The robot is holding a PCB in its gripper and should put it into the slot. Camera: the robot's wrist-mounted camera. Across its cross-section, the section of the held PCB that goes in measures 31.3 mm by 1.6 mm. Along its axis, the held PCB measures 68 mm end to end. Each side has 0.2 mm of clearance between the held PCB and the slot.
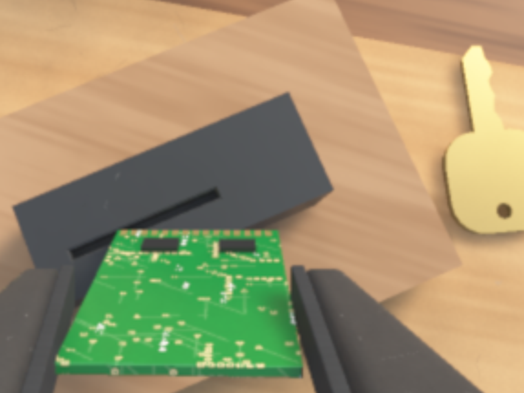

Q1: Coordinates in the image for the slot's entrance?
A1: (144, 224)
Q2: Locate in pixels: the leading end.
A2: (198, 234)
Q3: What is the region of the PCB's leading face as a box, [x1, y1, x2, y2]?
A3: [118, 229, 278, 238]
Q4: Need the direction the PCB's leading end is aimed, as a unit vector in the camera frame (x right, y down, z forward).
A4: [0.06, -0.10, 0.99]
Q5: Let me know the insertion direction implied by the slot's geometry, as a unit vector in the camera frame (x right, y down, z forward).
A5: [0.00, 0.24, 0.97]
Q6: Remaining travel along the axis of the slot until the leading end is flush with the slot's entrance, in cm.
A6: Unclear from nearly end-on: about 0.00 to 1.90 cm. A side view would settle it.
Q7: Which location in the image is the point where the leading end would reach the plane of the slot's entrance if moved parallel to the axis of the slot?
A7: (197, 235)
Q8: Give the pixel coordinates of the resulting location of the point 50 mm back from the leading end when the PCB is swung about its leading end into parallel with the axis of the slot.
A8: (206, 202)
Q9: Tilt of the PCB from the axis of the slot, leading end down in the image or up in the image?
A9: Up
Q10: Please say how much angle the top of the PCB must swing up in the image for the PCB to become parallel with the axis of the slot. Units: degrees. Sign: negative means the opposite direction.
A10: 20
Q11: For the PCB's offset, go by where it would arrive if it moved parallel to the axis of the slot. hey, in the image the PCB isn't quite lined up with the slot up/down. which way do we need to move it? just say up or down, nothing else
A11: up
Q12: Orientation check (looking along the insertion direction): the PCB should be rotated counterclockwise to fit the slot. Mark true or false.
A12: True
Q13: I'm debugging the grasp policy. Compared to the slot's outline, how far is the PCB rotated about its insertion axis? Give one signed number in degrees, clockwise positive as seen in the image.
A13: 23°
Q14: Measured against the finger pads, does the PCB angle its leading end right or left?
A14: Right
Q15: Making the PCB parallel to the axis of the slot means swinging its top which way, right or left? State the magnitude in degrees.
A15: Right, 4 degrees
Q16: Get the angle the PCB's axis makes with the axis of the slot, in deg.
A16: 20 degrees
